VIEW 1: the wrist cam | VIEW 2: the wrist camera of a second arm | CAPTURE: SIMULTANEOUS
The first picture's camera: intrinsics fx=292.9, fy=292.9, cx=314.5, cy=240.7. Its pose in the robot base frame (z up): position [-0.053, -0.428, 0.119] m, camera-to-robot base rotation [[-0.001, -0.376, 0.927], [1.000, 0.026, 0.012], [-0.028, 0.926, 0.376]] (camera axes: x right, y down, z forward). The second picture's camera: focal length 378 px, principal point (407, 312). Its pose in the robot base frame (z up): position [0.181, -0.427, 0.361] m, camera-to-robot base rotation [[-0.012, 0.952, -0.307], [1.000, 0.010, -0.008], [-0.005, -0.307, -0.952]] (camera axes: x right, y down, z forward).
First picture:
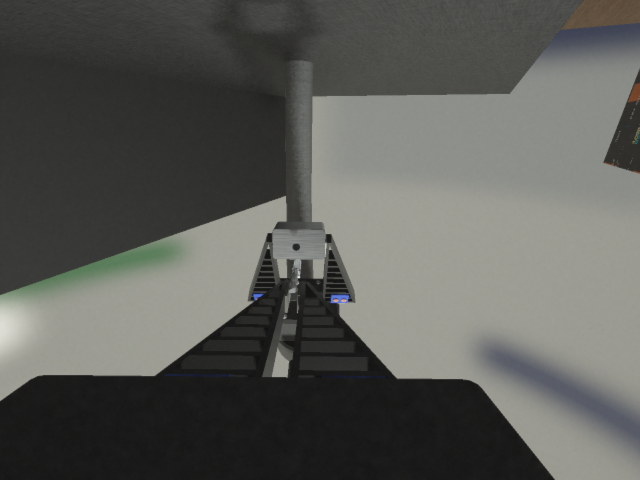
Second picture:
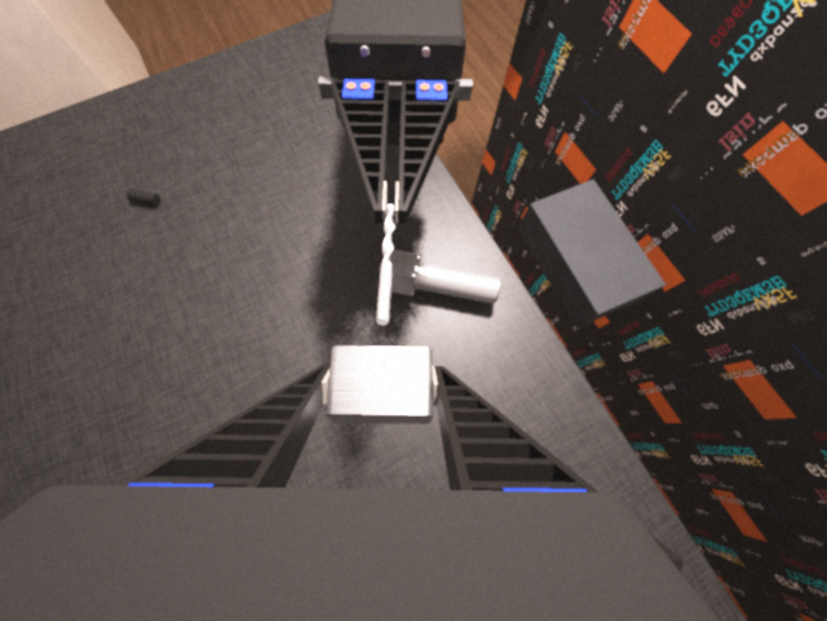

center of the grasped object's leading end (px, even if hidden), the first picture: (297, 262)
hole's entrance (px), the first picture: (296, 247)
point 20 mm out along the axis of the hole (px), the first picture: (294, 255)
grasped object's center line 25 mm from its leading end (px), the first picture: (296, 270)
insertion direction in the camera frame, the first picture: [0.00, -0.28, 0.96]
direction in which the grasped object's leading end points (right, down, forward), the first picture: [-0.03, -0.14, 0.99]
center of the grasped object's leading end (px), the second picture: (382, 322)
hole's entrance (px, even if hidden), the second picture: (378, 353)
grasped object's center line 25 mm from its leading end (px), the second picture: (386, 273)
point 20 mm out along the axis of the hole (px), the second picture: (380, 309)
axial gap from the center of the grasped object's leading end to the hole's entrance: 10.6 mm
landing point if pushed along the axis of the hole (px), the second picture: (381, 347)
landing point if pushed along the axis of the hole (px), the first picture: (298, 257)
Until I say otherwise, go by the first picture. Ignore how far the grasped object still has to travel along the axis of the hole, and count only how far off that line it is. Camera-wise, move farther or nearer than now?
Nearer
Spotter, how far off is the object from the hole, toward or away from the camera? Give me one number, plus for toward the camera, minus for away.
-7.8 mm
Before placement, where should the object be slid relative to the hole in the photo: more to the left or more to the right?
It should be slid more to the left.
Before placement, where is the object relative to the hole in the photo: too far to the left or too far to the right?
It's too far to the right.
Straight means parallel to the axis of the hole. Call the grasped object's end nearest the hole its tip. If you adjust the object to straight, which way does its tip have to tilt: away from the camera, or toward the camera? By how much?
Toward the camera, 8 degrees
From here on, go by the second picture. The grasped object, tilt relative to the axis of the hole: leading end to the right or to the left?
left
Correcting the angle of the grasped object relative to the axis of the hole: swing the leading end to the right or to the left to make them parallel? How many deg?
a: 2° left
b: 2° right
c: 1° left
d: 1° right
b
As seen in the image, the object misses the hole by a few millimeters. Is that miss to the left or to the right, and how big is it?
To the right, 1.1 mm
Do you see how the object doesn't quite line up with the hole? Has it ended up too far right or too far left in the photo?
It's ended up too far right.
